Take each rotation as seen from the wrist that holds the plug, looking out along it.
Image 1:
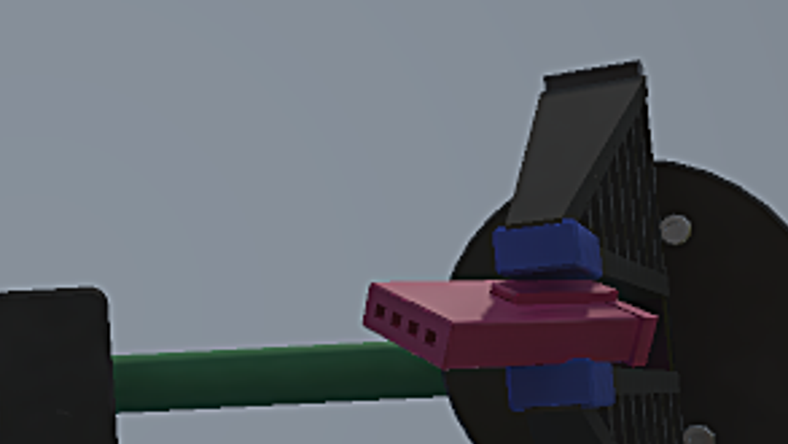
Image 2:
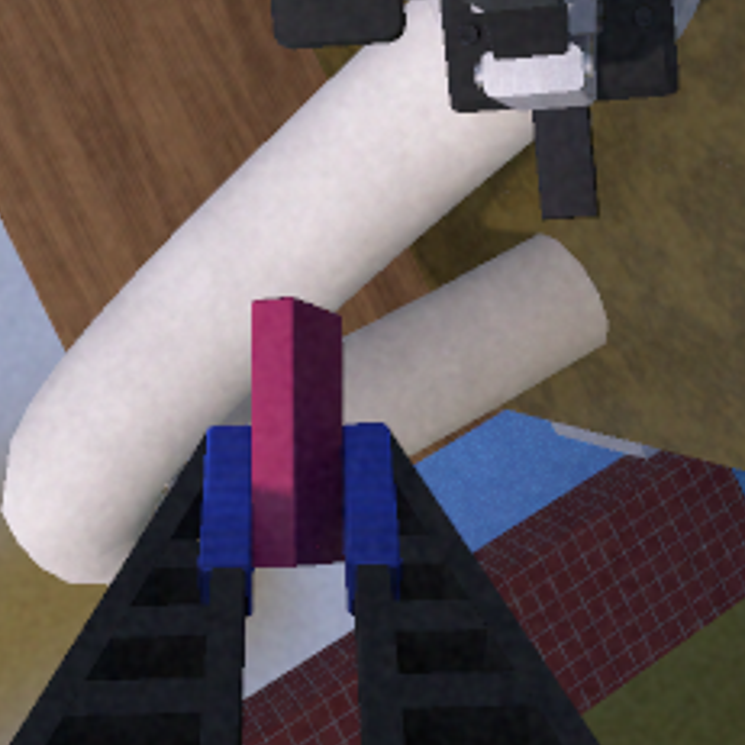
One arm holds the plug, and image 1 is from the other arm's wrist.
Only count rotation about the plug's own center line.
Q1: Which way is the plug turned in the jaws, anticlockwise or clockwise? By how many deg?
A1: anticlockwise, 25 degrees

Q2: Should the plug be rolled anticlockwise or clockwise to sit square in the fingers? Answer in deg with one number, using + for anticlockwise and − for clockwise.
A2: -25
